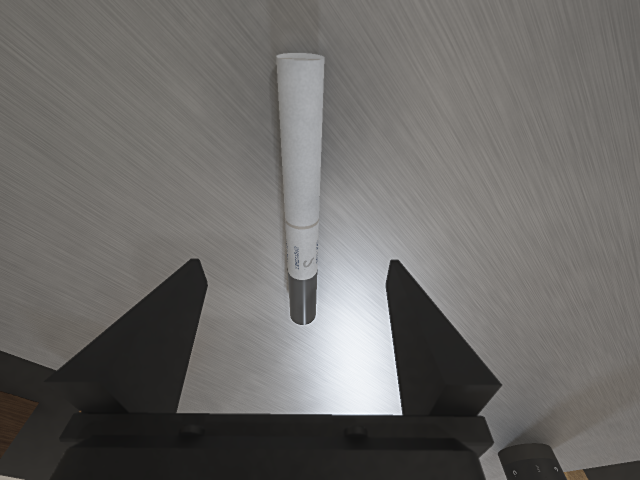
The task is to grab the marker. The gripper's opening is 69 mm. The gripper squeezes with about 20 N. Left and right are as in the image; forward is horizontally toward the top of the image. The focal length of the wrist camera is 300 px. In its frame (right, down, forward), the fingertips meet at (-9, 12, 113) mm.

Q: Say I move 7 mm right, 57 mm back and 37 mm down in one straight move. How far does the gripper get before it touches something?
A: All the way

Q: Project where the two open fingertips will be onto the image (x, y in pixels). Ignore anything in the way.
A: (257, 294) and (375, 294)

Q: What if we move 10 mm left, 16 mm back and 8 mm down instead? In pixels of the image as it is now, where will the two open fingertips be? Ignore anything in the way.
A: (194, 284) and (355, 285)

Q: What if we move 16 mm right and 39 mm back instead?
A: (260, 331) and (411, 332)

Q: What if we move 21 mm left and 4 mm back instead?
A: (152, 277) and (332, 278)

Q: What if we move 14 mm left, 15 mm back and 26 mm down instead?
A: (199, 253) and (345, 253)

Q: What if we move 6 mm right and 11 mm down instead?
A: (227, 251) and (397, 251)

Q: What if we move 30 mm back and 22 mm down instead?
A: (232, 282) and (371, 282)
